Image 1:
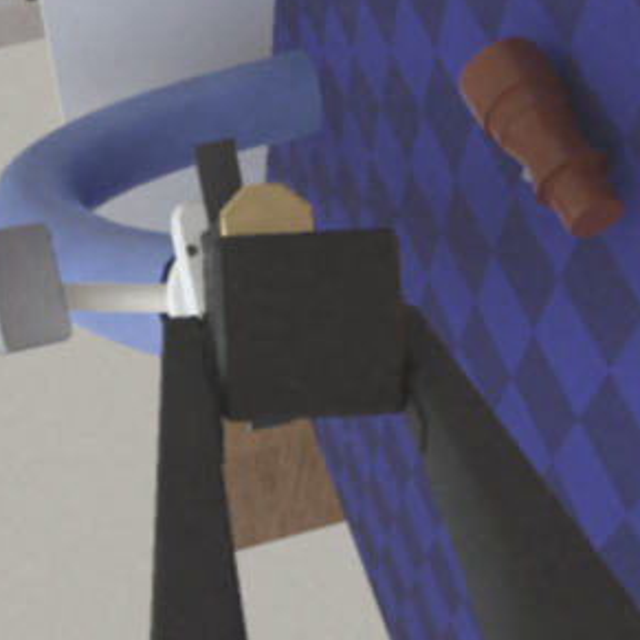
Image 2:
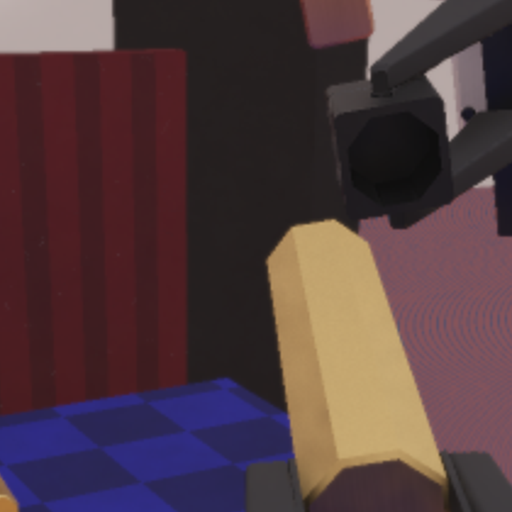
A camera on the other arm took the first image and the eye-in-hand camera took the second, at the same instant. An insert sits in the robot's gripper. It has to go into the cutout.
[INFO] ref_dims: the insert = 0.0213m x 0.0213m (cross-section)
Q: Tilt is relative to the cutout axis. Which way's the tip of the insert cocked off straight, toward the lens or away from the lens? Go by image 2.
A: Toward
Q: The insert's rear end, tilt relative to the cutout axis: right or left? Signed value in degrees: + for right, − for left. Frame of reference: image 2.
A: +1
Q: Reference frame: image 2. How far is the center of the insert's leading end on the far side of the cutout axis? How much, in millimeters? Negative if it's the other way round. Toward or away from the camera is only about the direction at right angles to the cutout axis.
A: +1.0
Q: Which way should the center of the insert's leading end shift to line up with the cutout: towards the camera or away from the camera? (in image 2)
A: towards
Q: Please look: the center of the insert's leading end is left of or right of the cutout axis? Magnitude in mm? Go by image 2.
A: left, 23.6 mm
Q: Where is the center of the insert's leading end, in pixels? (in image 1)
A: (266,227)
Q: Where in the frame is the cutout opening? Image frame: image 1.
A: (282,325)
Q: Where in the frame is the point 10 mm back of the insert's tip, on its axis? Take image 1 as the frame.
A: (266,232)
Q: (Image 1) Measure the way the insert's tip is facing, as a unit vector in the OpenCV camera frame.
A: [-0.06, -0.06, -1.00]
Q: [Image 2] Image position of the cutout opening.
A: (394,160)
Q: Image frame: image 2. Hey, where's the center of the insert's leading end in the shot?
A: (319,269)
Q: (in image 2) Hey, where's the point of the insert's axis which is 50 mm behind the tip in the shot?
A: (345,378)
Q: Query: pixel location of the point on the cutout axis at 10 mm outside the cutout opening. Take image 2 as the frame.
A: (399,169)
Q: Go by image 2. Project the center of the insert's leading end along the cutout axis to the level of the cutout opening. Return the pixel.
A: (306,193)
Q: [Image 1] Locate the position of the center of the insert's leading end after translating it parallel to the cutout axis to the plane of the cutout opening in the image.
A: (300,196)
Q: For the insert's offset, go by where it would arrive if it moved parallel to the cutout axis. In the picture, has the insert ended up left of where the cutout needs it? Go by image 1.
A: No
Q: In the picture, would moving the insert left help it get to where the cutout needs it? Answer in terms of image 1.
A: Yes
